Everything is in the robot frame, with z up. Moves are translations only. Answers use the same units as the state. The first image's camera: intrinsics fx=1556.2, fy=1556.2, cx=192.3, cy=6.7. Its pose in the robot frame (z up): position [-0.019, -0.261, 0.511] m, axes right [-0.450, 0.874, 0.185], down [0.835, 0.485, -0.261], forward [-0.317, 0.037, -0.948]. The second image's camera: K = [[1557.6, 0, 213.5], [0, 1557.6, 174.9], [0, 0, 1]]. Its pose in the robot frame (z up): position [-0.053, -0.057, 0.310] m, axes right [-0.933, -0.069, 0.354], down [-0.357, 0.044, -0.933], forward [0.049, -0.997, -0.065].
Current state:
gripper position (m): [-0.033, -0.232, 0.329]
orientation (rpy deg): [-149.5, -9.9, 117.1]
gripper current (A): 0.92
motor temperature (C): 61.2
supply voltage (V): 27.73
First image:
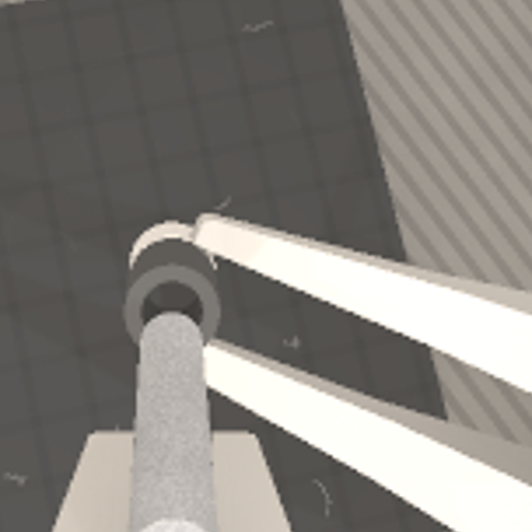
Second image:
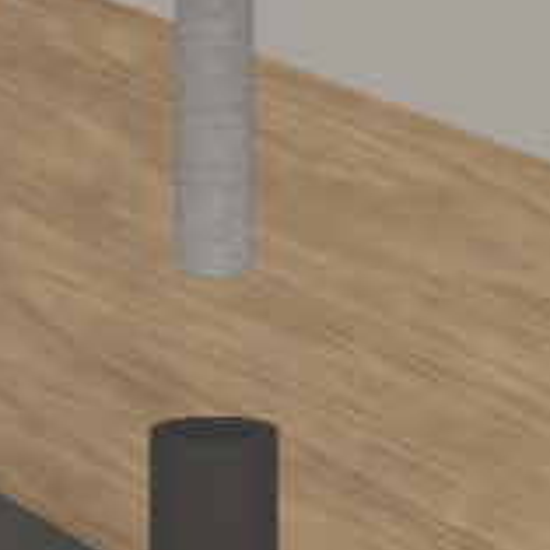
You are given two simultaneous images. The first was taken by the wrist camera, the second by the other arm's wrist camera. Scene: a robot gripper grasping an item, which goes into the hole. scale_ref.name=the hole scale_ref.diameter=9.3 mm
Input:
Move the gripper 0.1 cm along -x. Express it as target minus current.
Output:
[-0.001, 0.000, 0.000]
